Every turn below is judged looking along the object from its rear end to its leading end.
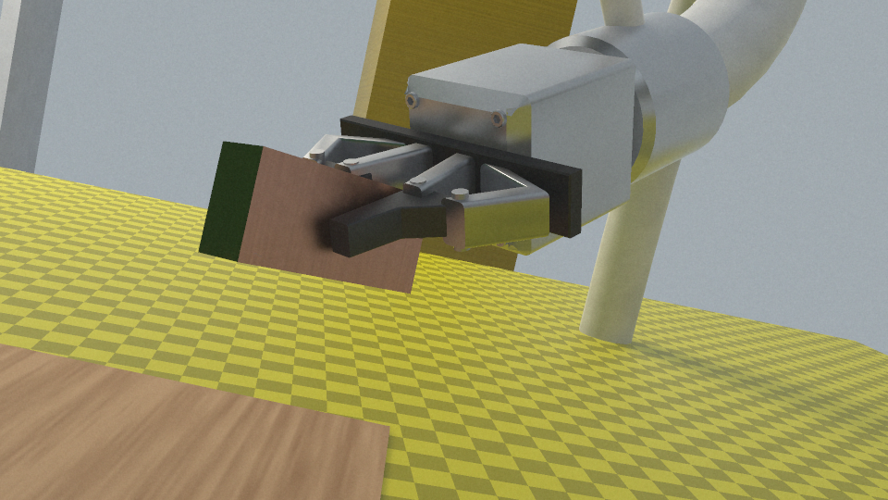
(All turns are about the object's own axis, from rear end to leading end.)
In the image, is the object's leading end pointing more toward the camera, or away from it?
toward
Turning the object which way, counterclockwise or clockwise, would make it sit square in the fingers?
counterclockwise
